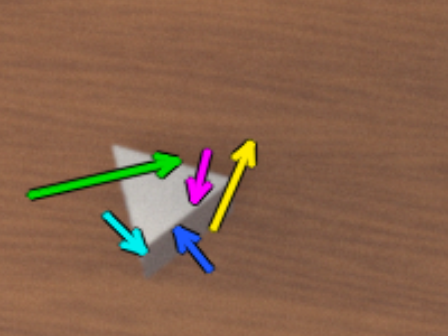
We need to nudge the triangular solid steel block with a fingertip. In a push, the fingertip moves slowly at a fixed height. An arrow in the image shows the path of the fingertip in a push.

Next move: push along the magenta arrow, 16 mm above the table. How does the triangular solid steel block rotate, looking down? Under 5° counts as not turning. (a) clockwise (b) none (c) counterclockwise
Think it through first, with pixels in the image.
The push goes from (207, 152) to (194, 200).
In the image, it goes mostly down.
The center of mass is at (163, 206).
The push's line passes right of the center of mass.
Pushing down, right of the center of mass, turns it clockwise.
Answer: a
